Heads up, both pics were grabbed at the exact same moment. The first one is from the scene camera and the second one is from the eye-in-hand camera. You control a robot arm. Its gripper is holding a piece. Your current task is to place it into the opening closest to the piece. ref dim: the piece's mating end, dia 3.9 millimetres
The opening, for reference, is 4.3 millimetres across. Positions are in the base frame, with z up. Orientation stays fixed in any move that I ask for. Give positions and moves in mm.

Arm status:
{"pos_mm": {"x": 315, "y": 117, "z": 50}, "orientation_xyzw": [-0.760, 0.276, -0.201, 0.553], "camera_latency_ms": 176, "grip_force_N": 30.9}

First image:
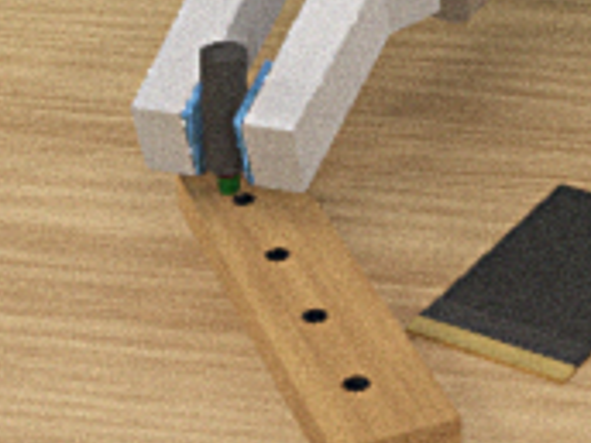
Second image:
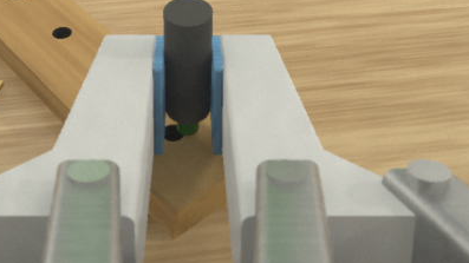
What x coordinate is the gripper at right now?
315 mm
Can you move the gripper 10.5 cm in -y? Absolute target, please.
{"x": 315, "y": 12, "z": 50}
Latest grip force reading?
30.9 N
